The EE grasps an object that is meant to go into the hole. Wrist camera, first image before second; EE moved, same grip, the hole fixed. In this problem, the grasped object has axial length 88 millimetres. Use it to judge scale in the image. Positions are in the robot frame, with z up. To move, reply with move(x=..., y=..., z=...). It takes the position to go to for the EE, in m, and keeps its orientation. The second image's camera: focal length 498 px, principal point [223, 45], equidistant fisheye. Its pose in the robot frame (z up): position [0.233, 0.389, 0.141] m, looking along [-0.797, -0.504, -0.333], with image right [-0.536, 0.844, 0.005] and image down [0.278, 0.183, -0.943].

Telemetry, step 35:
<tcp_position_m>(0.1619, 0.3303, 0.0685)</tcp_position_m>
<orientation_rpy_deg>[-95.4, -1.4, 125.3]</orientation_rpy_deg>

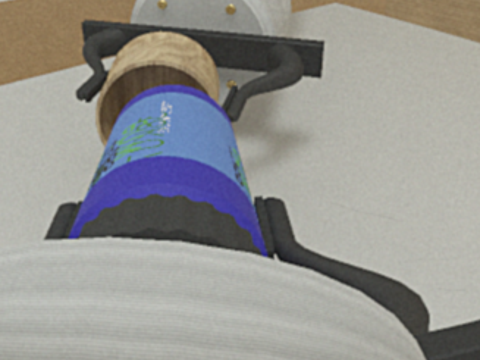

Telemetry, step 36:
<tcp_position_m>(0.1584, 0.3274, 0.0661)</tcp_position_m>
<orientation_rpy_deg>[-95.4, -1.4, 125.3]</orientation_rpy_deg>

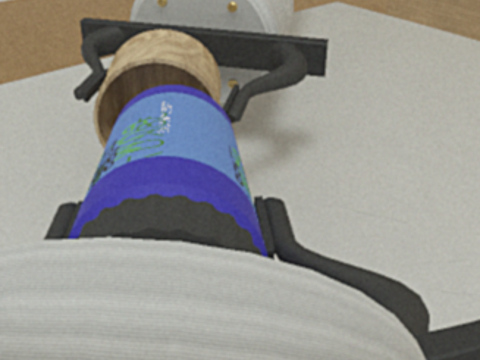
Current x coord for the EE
0.1584 m

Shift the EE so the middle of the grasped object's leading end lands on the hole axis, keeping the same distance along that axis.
move(x=0.1618, y=0.3222, z=0.0687)
